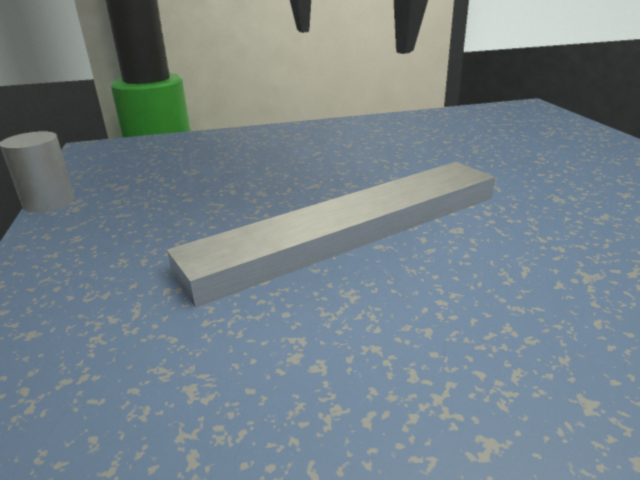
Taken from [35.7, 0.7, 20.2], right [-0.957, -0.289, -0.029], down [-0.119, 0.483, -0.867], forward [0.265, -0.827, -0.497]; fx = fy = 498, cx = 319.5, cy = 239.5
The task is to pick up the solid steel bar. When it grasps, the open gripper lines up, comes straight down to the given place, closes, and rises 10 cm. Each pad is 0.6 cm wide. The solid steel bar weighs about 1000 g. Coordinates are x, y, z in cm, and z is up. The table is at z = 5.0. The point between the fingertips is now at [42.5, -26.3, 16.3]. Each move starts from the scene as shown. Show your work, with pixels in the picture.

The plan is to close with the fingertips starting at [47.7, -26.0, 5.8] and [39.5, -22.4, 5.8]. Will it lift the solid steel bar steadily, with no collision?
Open fingertips: [269, 211] and [383, 255]
Their height above the table: 0.8 cm
Way in: clear.
The fingers overlap it by 0.8 cm from their tips.
They meet a corner or a slope.
That's too steep for friction to hold.
Answer: No.

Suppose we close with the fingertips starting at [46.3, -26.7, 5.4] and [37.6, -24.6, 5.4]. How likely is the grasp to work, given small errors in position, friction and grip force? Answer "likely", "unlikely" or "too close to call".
Open fingertips: [293, 214] and [422, 246]
Their height above the table: 0.4 cm
Way in: clear.
The fingers overlap it by 1.2 cm from their tips.
They meet a corner or a slope.
That's too steep for friction to hold.
Answer: unlikely
